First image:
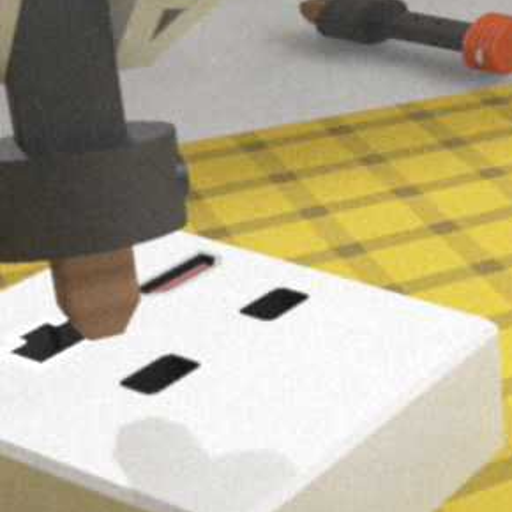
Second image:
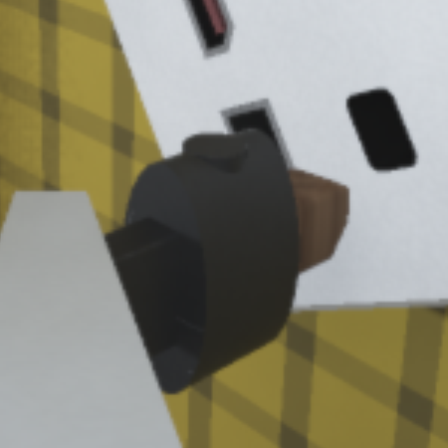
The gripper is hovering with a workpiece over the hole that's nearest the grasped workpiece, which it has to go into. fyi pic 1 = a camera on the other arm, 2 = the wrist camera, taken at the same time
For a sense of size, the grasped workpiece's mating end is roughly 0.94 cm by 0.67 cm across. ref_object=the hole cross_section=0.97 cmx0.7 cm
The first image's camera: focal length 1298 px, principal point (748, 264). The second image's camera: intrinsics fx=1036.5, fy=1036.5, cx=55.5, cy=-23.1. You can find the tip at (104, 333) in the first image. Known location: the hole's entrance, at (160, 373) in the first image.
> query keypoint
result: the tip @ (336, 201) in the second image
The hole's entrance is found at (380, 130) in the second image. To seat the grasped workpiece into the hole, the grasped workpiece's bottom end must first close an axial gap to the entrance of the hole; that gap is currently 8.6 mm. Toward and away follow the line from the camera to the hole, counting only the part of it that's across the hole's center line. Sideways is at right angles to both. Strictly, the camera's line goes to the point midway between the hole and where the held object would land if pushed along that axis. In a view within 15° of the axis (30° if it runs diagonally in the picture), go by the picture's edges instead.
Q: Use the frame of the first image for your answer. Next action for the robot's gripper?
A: Tilt the workpiece's tail end 2 degrees left and 4 degrees closer to the camera, pivoting on its tip. Roll it 27 degrees counterclockwise, as seen from its tail end. Shift the workpiece 6 mm right and 1 mm farther from the camera. Then guide it straight in.
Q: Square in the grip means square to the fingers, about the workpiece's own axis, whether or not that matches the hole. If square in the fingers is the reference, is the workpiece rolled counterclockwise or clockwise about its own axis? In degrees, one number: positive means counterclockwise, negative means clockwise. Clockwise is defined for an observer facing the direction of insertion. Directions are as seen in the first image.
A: 0
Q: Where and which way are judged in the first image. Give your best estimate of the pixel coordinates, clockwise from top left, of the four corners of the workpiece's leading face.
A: (81, 332), (119, 324), (126, 333), (88, 342)
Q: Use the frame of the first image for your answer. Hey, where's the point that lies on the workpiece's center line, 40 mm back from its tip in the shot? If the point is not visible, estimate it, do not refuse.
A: (55, 37)
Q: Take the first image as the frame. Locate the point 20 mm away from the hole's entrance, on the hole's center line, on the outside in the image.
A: (135, 245)
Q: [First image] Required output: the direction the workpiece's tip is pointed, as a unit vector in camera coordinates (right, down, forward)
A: [-0.05, 0.92, 0.40]
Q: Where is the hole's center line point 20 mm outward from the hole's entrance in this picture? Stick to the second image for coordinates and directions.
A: (274, 189)
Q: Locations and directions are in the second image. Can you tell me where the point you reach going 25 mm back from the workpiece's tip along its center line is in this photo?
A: (177, 273)
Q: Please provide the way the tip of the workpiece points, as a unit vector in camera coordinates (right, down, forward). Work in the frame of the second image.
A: [0.79, -0.16, 0.59]
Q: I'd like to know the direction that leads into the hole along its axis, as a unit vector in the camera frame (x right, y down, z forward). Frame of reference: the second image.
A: [0.75, -0.22, 0.62]
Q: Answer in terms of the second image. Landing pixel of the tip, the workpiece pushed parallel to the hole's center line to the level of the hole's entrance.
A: (379, 176)
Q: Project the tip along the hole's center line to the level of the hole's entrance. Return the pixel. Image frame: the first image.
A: (115, 387)
